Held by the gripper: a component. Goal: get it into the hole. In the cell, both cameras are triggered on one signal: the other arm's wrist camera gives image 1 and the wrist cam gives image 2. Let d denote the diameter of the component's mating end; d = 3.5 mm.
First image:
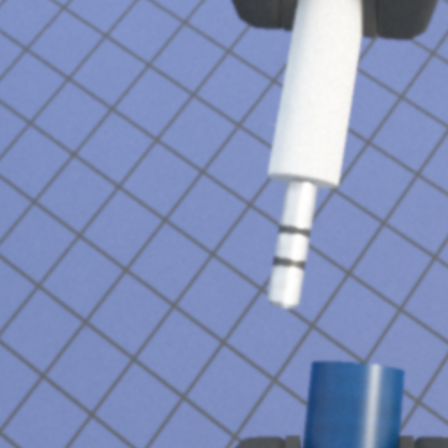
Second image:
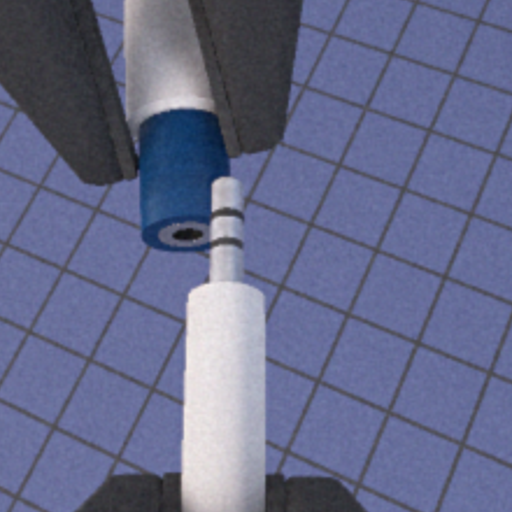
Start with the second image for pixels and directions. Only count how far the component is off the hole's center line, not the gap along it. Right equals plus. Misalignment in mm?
5.1 mm
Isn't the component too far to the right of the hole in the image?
Yes
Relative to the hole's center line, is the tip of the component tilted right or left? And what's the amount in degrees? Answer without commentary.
4.1° right
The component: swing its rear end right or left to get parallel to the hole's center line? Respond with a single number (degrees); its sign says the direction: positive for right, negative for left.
4.1
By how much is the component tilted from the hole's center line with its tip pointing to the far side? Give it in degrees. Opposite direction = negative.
5.4
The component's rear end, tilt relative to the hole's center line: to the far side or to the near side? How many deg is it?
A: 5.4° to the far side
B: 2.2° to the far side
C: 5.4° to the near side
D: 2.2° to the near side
C
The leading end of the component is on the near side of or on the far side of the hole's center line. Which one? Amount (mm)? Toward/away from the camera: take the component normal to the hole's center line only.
22.3 mm to the near side
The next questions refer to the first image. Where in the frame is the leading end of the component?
(281, 307)
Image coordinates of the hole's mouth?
(358, 367)
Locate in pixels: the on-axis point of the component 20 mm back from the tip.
(311, 129)
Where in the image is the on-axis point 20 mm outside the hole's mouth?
(371, 214)
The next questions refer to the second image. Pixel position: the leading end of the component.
(227, 182)
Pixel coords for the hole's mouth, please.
(187, 234)
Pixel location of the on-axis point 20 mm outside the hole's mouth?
(195, 390)
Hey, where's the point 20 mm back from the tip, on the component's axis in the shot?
(225, 354)
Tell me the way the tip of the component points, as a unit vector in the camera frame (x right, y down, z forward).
[0.02, -0.81, 0.59]
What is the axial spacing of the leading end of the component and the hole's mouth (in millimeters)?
3.6
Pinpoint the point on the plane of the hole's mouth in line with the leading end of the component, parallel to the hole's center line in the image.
(225, 152)
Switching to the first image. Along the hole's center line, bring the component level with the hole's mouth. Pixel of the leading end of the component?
(277, 341)
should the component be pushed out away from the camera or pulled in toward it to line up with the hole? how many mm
pushed out away from the camera, 20.8 mm
